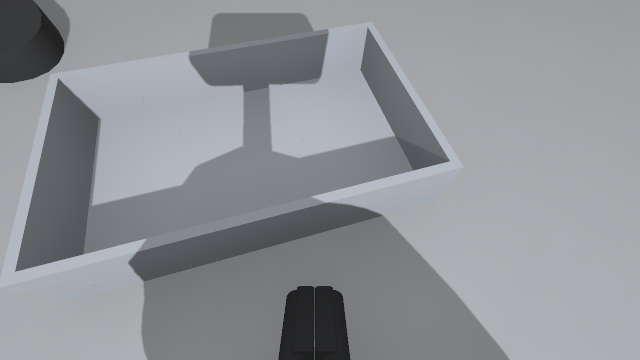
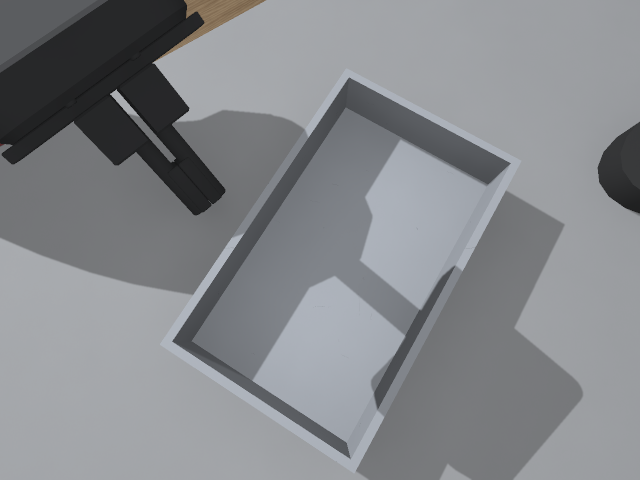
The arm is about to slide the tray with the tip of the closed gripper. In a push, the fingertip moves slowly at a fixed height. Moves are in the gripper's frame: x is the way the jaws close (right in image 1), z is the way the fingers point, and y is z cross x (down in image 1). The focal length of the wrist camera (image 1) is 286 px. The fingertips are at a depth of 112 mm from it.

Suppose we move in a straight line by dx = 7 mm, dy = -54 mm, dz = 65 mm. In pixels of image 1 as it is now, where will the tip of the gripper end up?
(328, 134)

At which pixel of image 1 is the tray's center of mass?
(248, 146)

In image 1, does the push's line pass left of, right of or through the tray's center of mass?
Right of it

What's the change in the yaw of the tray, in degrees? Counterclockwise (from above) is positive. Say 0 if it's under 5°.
30

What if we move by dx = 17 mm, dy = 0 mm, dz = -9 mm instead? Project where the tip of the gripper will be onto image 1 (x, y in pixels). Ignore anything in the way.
(361, 323)

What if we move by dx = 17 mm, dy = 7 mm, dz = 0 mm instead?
(356, 318)
